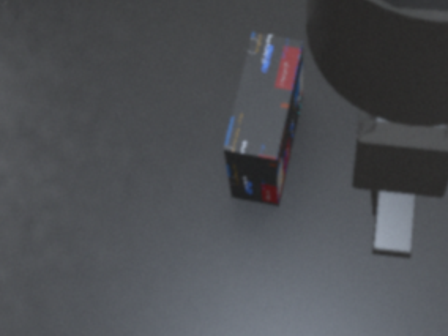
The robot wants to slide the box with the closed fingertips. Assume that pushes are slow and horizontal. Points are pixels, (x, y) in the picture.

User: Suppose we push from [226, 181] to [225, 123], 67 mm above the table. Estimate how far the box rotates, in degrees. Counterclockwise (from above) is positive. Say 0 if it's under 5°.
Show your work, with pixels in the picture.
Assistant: In the picture, it goes mostly up.
The center of mass is at [266, 121]. Projected to the push's height, it's at [264, 98].
The push's line passes left of the center of mass.
Pushing up, left of the center of mass, turns it clockwise.
Answer: -14
